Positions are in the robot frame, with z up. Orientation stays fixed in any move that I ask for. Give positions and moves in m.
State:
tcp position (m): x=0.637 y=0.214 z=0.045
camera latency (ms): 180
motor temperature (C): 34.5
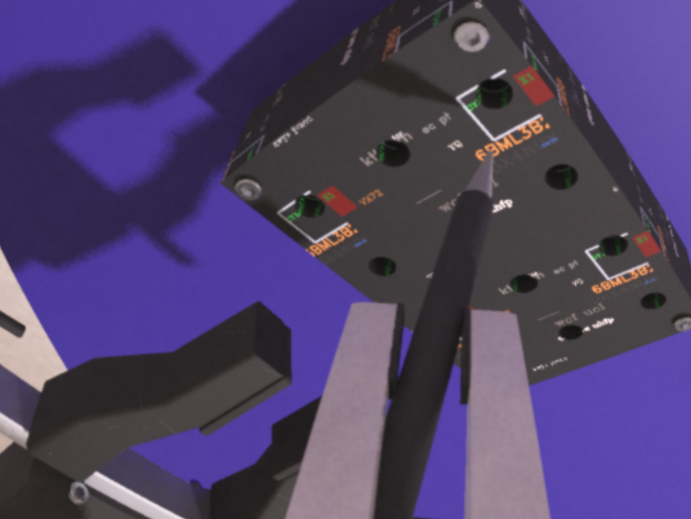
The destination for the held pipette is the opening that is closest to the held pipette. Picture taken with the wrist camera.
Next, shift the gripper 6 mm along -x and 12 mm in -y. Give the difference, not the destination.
x=-0.006 y=-0.012 z=0.000

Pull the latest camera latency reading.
180 ms

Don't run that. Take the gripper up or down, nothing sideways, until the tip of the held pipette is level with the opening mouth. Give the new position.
x=0.637 y=0.214 z=0.033
